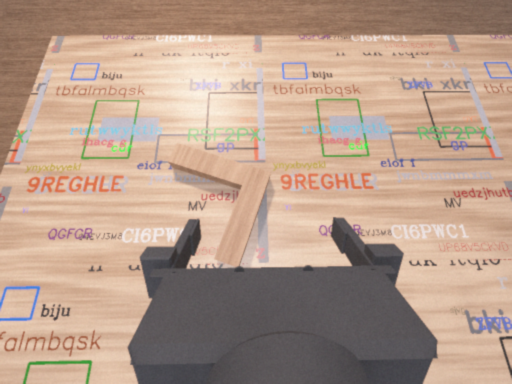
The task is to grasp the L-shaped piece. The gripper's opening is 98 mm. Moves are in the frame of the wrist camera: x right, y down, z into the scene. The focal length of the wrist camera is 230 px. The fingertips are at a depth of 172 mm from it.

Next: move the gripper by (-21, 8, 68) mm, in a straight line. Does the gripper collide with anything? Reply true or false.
true
